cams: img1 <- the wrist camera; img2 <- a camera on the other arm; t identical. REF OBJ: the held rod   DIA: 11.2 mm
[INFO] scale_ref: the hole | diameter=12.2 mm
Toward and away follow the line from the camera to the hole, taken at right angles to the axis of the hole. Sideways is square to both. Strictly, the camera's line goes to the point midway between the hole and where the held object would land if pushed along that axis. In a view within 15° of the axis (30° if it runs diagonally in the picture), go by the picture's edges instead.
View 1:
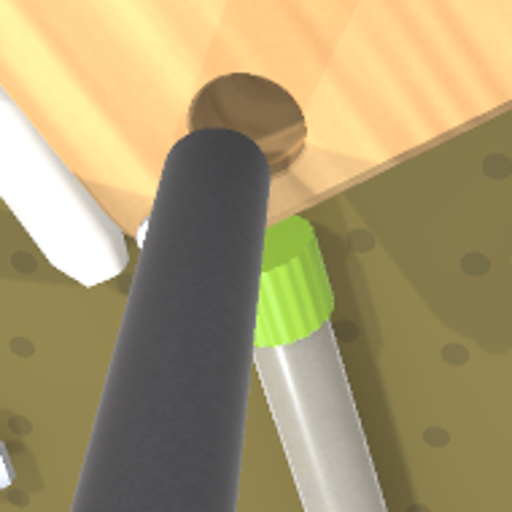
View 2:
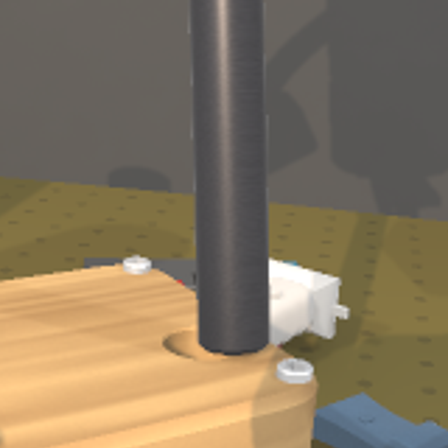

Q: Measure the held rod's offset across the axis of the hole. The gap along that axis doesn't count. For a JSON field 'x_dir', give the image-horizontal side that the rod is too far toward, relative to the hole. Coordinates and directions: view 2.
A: right

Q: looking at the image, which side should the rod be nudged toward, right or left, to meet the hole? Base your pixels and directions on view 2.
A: left

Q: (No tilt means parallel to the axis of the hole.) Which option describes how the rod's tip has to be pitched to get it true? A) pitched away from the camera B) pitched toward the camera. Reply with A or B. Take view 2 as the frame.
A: A

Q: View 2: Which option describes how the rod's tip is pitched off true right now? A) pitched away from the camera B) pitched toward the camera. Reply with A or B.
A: B

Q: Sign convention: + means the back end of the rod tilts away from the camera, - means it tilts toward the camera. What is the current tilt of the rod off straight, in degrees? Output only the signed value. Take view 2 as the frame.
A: +9.5

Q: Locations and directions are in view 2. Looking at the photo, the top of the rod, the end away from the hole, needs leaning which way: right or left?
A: right

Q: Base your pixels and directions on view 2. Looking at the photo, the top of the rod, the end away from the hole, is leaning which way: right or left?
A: left

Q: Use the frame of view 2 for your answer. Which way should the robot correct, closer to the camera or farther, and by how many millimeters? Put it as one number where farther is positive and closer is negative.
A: +3.2 mm
